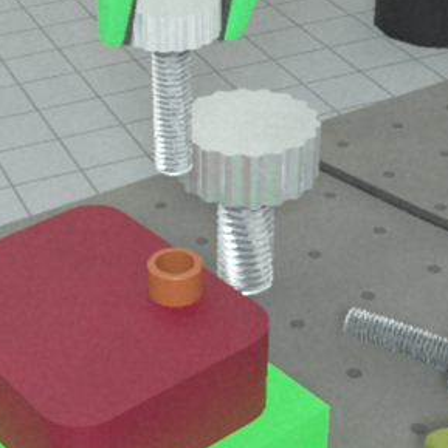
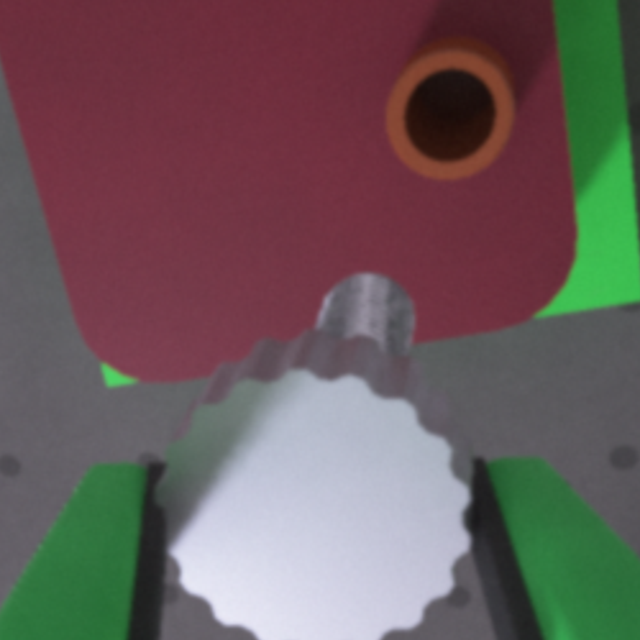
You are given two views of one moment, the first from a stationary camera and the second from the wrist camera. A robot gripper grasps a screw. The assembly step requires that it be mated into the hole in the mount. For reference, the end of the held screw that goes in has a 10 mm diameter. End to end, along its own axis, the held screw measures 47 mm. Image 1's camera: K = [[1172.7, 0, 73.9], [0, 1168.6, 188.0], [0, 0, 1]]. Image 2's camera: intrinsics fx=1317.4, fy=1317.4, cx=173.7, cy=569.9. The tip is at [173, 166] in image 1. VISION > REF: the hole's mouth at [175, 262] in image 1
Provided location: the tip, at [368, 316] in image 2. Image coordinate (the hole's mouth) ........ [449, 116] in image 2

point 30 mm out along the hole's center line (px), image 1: [172, 173]
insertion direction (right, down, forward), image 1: [0.06, 0.85, 0.52]
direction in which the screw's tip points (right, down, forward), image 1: [0.06, 0.85, 0.52]
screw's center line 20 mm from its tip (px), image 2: [347, 387]
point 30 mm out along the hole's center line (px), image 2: [437, 172]
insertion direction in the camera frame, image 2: [0.22, -0.49, 0.84]
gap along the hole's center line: 40.3 mm
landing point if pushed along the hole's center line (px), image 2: [397, 216]
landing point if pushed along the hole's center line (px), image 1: [176, 291]
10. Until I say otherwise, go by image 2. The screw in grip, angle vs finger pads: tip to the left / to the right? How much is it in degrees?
10.3° right
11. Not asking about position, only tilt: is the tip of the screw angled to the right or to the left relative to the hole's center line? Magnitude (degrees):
0.0°
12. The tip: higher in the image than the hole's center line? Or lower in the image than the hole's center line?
lower
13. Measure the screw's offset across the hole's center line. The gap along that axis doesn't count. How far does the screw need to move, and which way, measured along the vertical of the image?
12.9 mm toward the top
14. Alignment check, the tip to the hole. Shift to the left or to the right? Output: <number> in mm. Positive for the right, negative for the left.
5.4
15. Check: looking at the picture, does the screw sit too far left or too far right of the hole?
Too far left
